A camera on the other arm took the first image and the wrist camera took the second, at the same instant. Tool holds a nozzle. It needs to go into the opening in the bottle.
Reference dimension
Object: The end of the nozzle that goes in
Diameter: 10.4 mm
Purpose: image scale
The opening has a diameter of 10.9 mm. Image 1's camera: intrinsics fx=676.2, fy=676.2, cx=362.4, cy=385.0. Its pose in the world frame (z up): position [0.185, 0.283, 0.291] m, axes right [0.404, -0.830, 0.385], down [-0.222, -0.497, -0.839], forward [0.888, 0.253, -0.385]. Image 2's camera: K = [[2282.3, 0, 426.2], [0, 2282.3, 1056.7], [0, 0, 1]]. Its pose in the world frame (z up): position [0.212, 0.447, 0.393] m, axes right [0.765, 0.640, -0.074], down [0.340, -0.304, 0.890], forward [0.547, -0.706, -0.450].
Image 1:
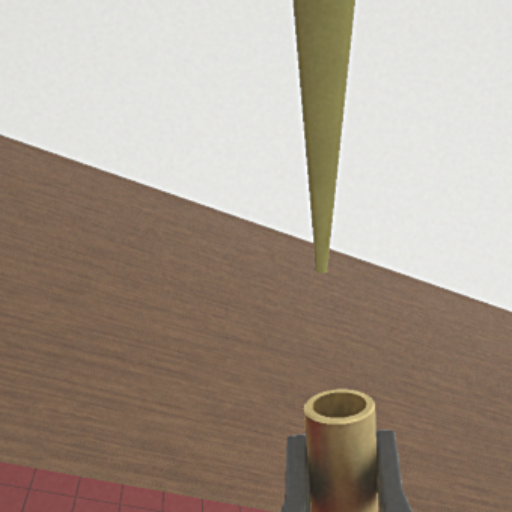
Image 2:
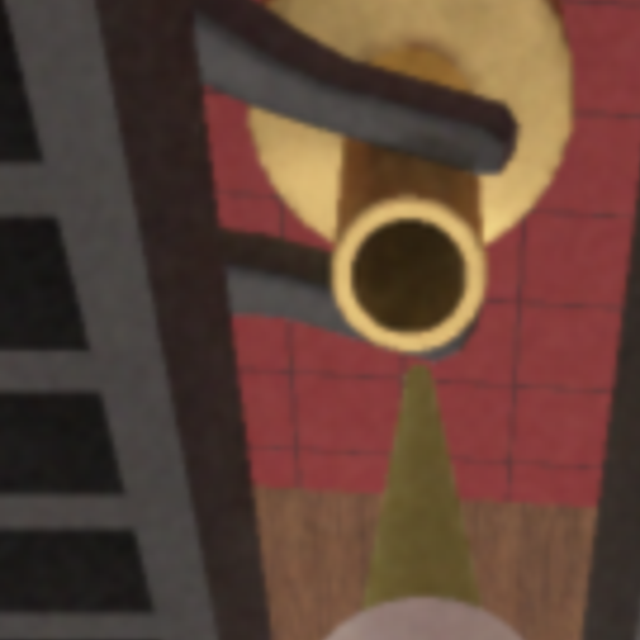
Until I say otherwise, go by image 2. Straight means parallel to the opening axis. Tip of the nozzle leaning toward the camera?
Yes

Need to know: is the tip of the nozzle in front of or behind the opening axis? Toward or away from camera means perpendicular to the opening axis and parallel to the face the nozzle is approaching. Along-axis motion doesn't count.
In front

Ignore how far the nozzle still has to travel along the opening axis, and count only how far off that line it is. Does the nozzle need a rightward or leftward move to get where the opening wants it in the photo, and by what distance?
Leftward, 1 mm

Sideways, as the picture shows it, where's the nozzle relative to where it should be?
Too far right

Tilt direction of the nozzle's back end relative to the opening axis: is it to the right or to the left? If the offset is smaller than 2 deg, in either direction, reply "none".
none

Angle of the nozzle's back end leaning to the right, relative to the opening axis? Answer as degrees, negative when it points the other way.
0
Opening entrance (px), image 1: (339, 404)
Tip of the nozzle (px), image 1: (321, 271)
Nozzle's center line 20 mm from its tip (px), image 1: (322, 156)
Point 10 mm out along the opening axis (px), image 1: (336, 358)
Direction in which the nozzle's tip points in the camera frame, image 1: [-0.03, 0.91, 0.42]
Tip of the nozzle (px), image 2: (419, 375)
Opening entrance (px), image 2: (408, 277)
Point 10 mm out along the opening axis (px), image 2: (408, 317)
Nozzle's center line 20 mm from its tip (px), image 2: (420, 497)
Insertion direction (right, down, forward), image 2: [0.00, -0.63, 0.78]
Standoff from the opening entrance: 27 mm
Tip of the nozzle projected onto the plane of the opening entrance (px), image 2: (419, 257)
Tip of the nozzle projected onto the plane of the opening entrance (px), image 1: (329, 403)
